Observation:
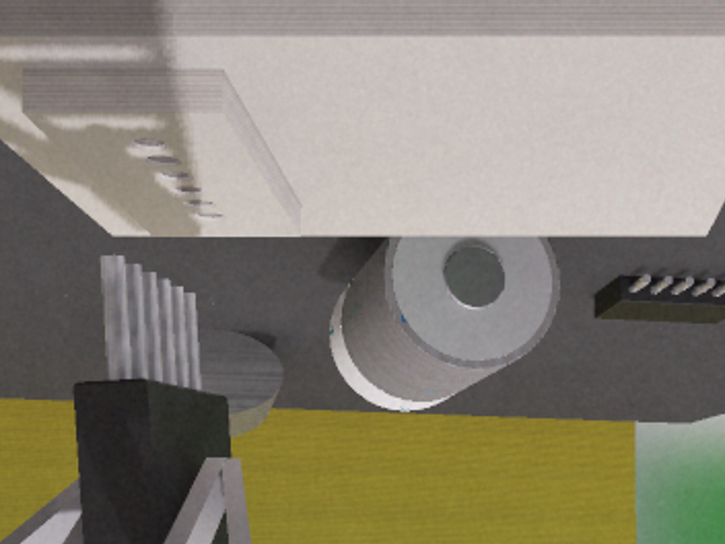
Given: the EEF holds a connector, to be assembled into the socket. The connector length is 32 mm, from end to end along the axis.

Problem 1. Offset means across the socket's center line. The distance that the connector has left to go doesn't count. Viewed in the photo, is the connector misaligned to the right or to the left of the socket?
Left

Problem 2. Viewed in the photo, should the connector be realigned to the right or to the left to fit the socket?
Right

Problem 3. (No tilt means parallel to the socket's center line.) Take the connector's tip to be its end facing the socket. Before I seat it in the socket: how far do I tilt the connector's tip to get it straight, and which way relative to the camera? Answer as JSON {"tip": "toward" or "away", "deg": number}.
{"tip": "away", "deg": 4}

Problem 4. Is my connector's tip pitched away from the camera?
No.

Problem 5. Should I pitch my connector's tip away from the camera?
Yes.

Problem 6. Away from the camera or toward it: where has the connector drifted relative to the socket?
Toward it

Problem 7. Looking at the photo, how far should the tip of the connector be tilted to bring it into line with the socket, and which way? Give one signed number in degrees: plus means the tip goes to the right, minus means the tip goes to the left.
5°

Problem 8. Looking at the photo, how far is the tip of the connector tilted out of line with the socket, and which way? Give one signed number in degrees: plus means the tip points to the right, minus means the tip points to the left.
-5°

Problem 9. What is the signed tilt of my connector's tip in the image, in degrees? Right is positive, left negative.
-5°
